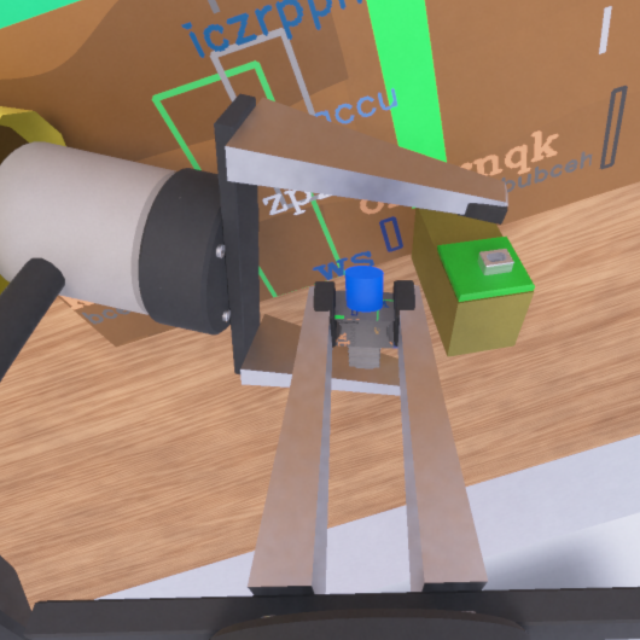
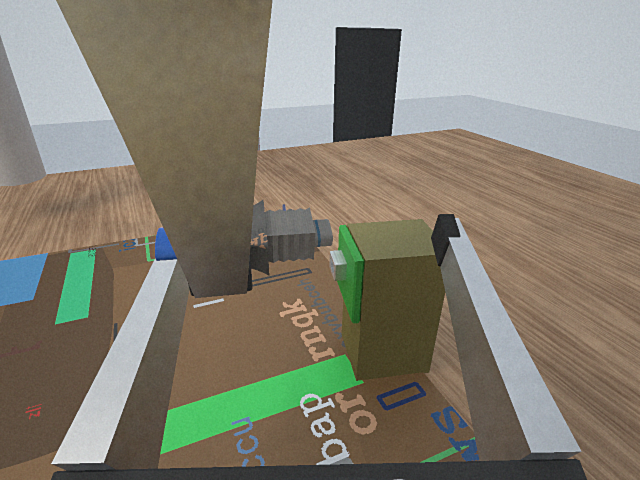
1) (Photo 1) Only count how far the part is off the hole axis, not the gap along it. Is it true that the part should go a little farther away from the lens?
Yes

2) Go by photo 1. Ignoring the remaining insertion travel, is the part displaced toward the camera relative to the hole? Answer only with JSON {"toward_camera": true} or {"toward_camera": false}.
{"toward_camera": true}

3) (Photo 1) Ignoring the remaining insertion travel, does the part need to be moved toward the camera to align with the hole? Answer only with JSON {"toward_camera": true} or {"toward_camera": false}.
{"toward_camera": false}

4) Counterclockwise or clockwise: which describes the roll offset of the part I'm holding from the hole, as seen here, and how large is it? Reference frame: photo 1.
Clockwise, 15°.

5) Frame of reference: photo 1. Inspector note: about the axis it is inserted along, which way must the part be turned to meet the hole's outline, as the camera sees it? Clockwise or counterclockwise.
counterclockwise

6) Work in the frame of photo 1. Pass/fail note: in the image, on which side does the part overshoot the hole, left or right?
Left

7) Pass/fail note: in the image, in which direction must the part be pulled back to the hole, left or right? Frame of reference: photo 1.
Right

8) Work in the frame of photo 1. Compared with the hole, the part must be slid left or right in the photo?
Right
